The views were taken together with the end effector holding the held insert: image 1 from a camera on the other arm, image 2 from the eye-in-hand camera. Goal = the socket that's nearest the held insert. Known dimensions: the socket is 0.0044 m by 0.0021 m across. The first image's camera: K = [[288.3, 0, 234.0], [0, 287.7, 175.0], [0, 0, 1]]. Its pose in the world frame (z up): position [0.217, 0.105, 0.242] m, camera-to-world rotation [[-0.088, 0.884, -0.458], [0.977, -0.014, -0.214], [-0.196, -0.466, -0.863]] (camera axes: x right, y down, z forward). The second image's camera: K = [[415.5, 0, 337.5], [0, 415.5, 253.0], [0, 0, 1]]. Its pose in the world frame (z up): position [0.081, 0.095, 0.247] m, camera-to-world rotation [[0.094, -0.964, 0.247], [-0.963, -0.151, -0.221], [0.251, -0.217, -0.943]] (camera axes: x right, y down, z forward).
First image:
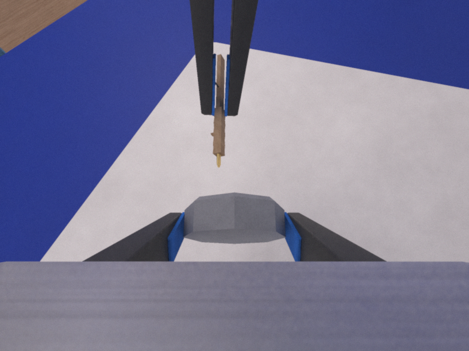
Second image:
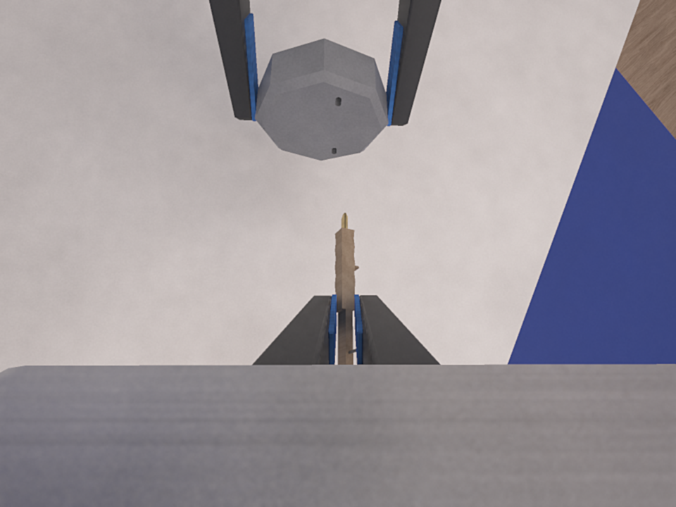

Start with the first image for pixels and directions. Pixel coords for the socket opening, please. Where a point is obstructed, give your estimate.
(224, 212)
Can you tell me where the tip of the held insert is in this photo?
(218, 167)
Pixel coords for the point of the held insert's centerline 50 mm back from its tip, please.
(220, 94)
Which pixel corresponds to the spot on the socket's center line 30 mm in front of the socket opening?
(225, 162)
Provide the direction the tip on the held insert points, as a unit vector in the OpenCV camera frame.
[0.00, 0.95, -0.31]
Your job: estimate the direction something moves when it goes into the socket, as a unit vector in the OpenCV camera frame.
[0.00, 0.94, -0.35]
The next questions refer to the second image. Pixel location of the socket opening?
(334, 151)
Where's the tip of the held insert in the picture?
(344, 213)
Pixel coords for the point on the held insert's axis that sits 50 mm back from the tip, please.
(345, 343)
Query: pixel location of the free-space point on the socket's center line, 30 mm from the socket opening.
(334, 217)
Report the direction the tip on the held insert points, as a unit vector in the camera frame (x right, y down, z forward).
[0.00, -0.92, 0.39]
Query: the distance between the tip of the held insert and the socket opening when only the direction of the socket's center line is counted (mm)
27.5 mm
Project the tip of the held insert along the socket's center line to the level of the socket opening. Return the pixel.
(344, 153)
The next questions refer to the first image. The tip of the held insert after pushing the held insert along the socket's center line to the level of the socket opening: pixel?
(217, 212)
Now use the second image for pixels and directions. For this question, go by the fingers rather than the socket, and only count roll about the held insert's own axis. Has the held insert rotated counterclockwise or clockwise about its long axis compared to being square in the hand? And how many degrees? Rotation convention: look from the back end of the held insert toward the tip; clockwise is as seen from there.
Hard to tell from this view: probably between 33.0 degrees clockwise and 9.0 degrees counterclockwise. I'd look again from closer, or from another side.
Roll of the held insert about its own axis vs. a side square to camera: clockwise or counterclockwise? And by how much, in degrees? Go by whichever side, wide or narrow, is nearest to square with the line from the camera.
Hard to tell from this view: somewhere between 39.0 degrees clockwise and 3.0 degrees counterclockwise. A closer look or another angle would help.
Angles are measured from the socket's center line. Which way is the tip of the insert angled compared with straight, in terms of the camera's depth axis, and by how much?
Away from the camera, 2.1°
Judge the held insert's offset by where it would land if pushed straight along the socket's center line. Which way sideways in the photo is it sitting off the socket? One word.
right
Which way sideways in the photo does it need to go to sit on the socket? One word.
left
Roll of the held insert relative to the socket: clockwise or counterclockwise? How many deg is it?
Hard to tell from this view: probably between 38.0 degrees clockwise and 4.0 degrees counterclockwise. I'd look again from closer, or from another side.
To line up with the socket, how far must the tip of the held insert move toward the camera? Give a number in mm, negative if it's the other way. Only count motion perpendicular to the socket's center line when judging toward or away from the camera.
1.8
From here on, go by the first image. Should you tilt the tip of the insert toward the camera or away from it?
toward
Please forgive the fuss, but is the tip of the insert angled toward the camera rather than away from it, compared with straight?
No
